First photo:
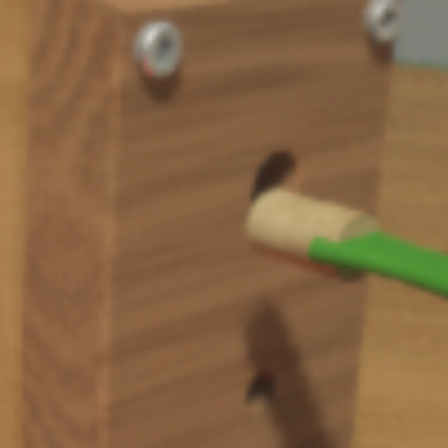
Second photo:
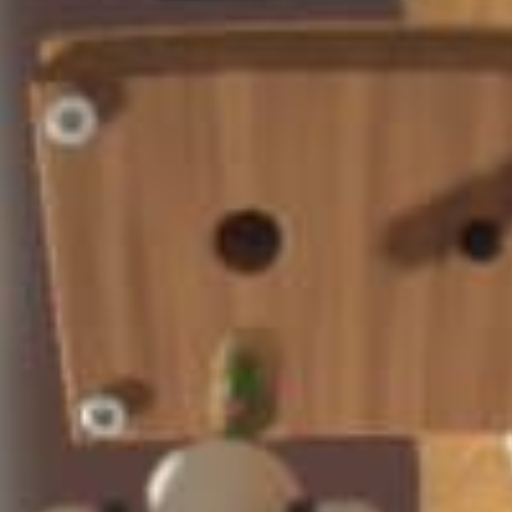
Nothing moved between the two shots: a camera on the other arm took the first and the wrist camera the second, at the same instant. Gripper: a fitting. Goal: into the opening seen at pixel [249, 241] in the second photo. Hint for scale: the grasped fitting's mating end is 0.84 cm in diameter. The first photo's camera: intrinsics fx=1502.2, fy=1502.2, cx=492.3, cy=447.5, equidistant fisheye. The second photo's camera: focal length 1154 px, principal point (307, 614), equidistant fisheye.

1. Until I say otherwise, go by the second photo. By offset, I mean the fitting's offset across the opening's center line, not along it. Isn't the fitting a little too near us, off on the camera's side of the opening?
No

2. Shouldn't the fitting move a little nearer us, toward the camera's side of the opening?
Yes

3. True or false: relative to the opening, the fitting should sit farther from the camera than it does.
False

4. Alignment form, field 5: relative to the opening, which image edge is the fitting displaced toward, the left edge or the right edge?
Right edge

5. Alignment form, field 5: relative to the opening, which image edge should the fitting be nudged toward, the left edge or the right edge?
Left edge

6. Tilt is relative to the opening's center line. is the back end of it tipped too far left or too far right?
left
